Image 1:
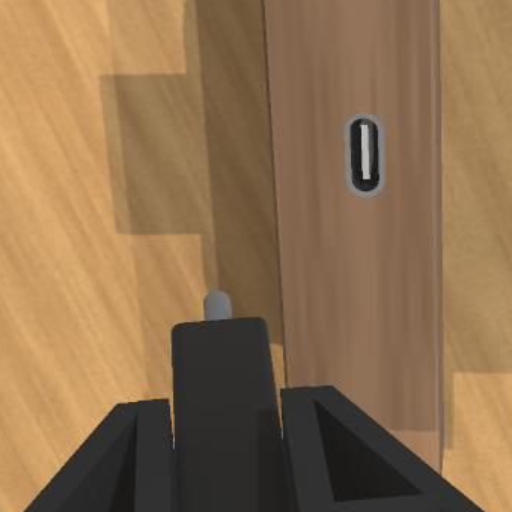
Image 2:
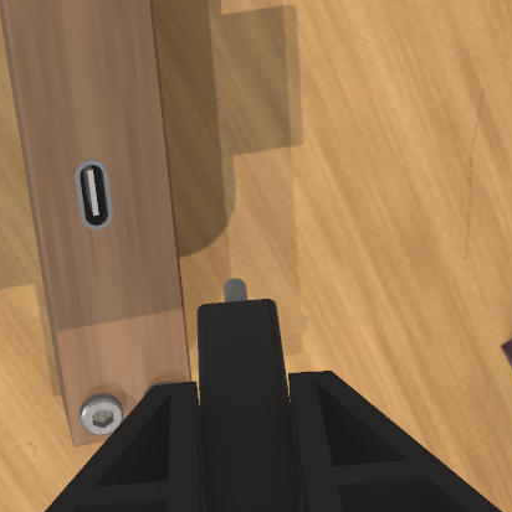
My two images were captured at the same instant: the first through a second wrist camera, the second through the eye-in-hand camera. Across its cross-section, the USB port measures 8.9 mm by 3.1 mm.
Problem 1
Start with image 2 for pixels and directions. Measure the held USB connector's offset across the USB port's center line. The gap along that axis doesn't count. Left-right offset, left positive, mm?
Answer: -10.1 mm
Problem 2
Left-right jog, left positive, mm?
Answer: 10.1 mm
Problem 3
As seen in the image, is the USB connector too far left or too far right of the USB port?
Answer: Too far right
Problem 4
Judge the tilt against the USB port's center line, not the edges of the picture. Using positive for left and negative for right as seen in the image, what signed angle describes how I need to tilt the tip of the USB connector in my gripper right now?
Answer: 11°
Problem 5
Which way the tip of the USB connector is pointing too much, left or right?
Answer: It points too much to the right.
